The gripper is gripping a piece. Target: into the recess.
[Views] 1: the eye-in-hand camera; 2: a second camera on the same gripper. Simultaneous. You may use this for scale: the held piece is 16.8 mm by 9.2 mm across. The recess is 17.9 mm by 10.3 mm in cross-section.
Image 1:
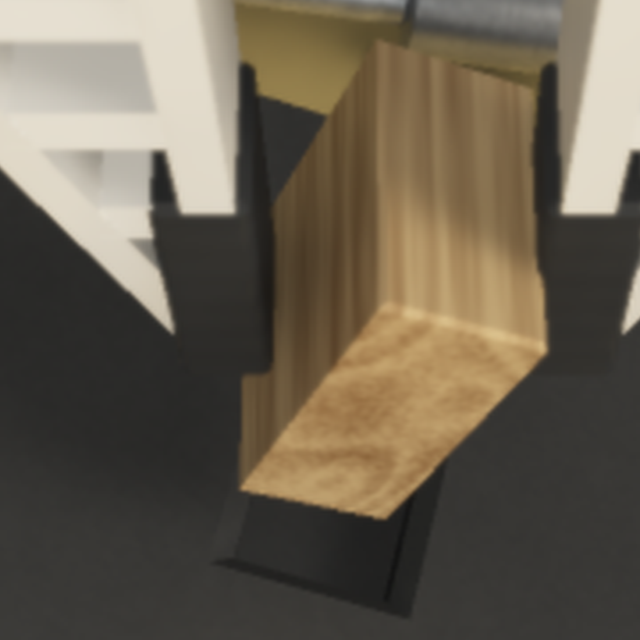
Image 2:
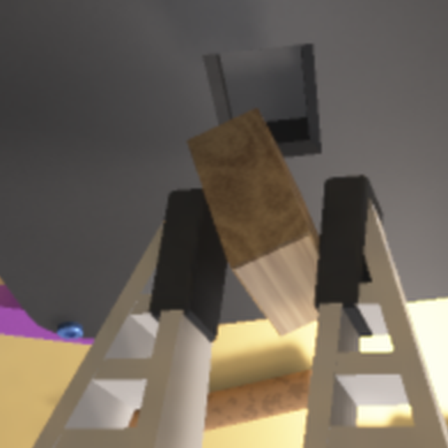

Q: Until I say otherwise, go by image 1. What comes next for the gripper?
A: Tilt the piece's rear end 13° left and 5° closer to the camera, pivoting on its leading end. Roll it 13° clockwise, as seen from its rear end. Move the piece 3.3 mm right and 0.9 mm farther from the camera. Then push it straight in.
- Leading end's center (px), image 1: [312, 384]
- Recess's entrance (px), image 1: [346, 451]
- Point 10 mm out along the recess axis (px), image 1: [374, 373]
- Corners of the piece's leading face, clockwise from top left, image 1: [244, 251], [381, 286], [383, 521], [237, 491]
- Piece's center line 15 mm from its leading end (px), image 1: [418, 246]
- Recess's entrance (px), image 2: [267, 108]
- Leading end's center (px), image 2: [245, 165]
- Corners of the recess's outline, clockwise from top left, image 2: [216, 62], [302, 53], [311, 148], [236, 156]
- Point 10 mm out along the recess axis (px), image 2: [273, 170]
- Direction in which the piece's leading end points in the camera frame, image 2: [-0.33, -0.79, 0.52]
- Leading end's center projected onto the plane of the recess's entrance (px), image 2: [241, 115]
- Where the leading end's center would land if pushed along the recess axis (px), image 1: [294, 446]
